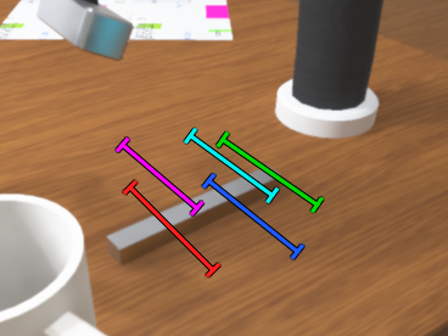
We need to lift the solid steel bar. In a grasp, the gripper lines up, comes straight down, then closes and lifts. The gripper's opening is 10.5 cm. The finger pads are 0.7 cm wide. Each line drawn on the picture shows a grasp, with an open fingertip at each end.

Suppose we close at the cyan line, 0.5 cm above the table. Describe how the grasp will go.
It swings in the fingers, since they grip too far from its center of mass.
